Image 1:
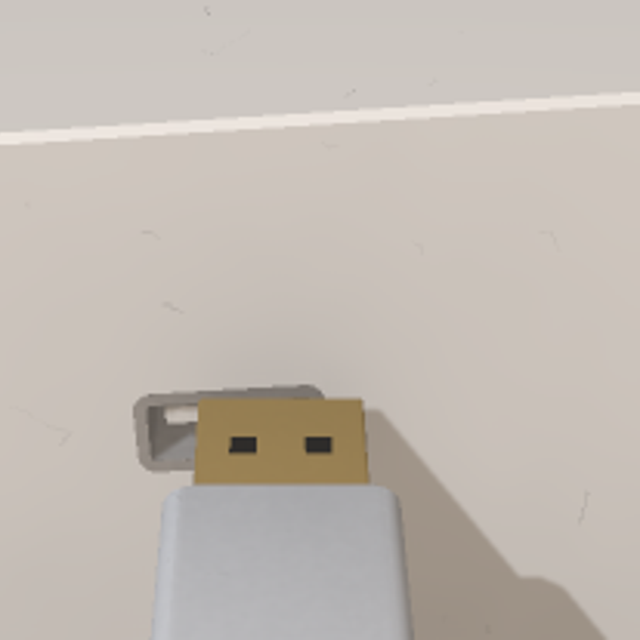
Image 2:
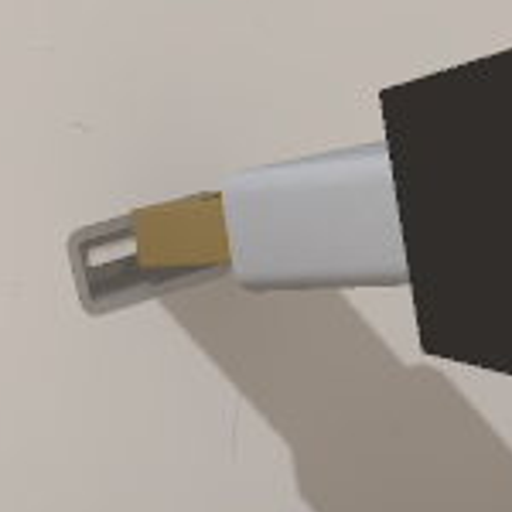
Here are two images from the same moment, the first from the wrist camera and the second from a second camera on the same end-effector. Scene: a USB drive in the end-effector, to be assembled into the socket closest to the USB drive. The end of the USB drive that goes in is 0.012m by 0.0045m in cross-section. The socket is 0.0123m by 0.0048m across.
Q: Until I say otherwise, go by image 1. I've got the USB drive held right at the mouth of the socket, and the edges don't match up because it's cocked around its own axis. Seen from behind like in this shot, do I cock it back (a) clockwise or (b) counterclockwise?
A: b

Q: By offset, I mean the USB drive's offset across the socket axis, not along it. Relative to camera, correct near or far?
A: Far

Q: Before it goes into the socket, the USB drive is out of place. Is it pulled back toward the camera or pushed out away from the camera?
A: Pulled back

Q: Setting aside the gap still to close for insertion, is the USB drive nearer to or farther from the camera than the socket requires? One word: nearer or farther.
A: nearer

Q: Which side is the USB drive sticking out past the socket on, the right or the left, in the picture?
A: right
